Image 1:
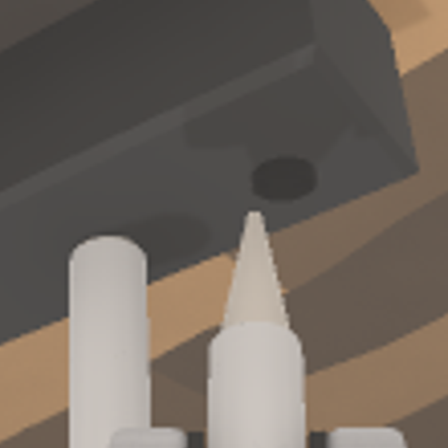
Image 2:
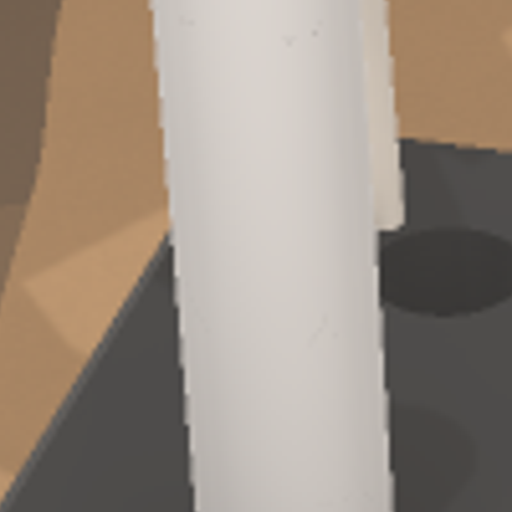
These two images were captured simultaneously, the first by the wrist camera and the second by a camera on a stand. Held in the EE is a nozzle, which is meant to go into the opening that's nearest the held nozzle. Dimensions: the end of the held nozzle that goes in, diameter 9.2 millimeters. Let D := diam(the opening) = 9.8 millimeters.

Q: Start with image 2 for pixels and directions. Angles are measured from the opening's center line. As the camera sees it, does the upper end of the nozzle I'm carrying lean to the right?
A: No
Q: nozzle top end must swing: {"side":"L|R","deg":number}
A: {"side":"R","deg":10}
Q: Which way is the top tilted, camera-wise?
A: Away from the camera.
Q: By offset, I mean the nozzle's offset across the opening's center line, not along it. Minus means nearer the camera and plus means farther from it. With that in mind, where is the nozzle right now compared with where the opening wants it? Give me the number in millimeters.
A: -3 mm
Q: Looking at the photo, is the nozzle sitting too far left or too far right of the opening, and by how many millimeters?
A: Too far left, 3 mm
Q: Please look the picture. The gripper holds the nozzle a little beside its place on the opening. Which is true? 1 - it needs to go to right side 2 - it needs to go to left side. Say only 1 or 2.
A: 1
